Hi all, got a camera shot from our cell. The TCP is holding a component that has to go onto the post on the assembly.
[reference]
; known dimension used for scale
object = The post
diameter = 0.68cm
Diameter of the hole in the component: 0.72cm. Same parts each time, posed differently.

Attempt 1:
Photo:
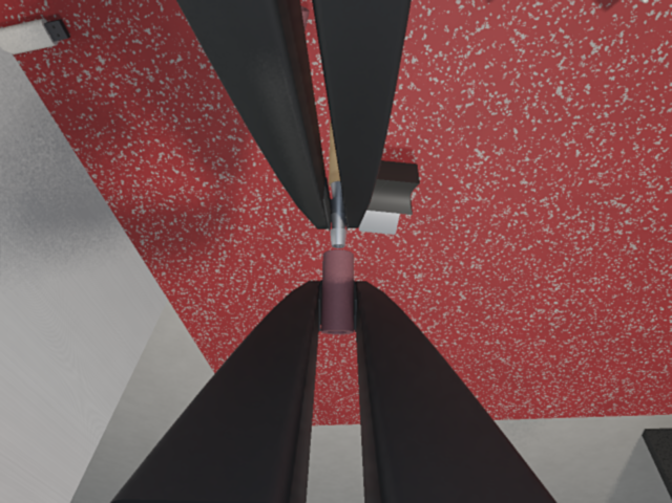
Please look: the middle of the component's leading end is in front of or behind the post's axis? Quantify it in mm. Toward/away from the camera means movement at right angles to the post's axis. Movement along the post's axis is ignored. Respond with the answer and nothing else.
0.0 mm
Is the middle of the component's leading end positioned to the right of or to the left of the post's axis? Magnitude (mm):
0.0 mm
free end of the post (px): (338, 246)

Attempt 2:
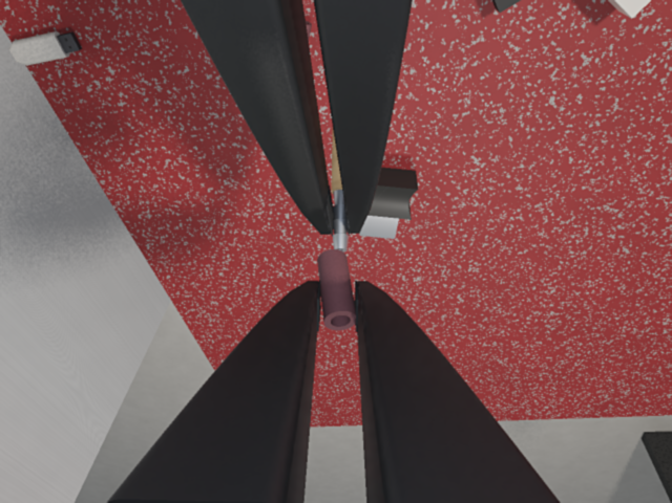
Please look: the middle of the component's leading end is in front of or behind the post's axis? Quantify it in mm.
4.5 mm in front
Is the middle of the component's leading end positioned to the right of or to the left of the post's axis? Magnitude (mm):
3.4 mm left
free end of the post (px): (340, 250)

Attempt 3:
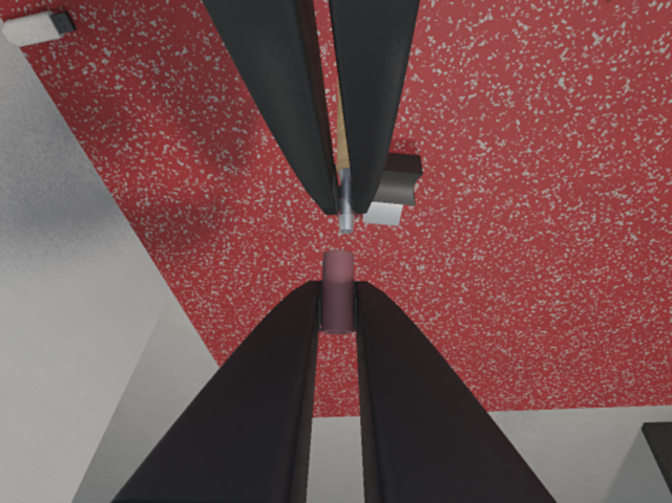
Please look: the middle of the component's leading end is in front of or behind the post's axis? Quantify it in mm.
1.8 mm in front
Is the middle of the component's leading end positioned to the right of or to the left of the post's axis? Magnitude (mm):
3.3 mm left
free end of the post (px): (346, 231)

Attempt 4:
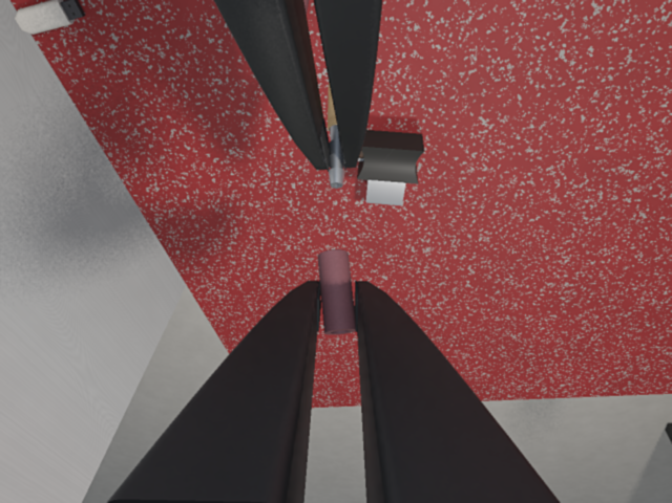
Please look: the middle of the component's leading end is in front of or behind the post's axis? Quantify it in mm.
1.0 mm behind
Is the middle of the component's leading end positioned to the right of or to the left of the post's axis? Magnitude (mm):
1.1 mm left
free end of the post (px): (336, 185)

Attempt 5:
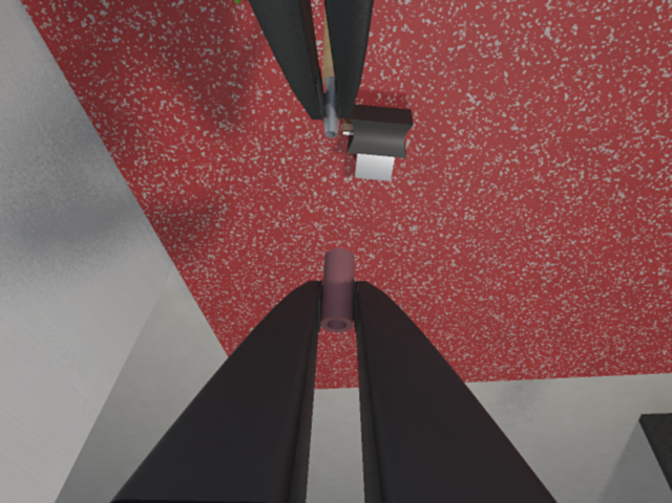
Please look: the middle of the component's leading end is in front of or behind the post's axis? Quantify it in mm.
8.3 mm behind
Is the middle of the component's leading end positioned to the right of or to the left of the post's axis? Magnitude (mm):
4.1 mm right
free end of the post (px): (331, 134)

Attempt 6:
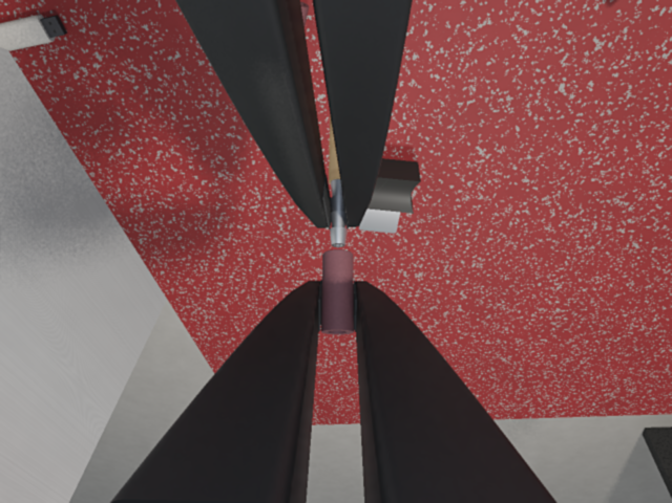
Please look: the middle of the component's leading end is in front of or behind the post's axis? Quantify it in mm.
3.4 mm behind
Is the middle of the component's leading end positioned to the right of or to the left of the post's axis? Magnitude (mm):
0.1 mm left
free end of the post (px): (338, 245)

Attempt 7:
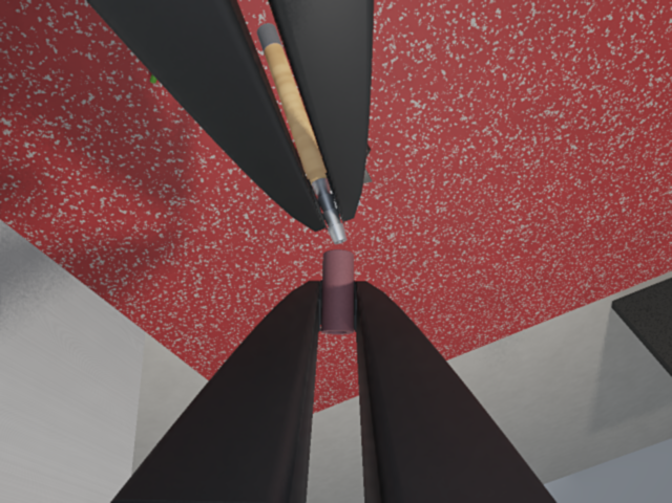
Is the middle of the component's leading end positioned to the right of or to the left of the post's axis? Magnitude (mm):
2.5 mm left
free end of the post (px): (340, 241)

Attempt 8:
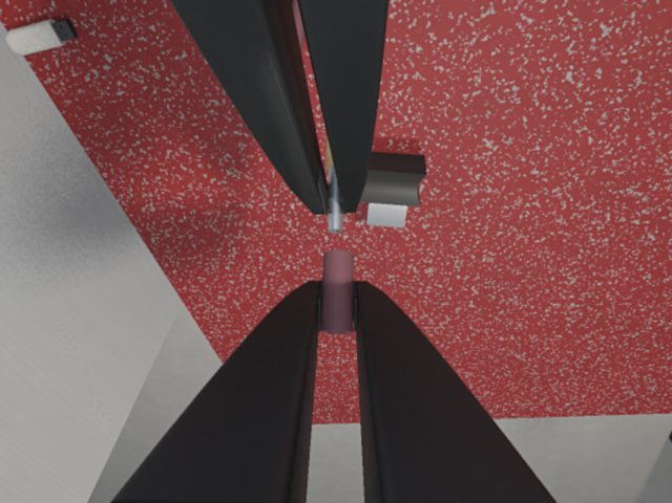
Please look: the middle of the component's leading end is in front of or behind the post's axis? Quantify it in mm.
4.3 mm behind
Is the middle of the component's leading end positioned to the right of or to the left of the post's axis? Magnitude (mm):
1.5 mm right
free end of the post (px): (335, 231)
